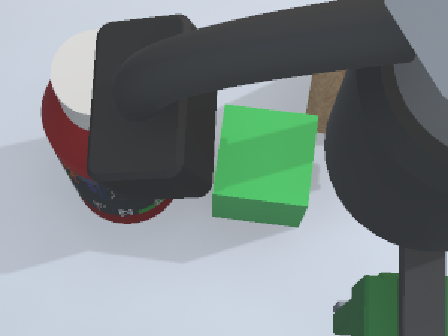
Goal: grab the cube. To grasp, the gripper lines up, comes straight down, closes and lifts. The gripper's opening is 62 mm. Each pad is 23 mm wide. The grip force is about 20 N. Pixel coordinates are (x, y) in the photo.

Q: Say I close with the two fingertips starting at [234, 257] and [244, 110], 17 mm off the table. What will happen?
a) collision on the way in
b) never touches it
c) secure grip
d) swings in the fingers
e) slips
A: c
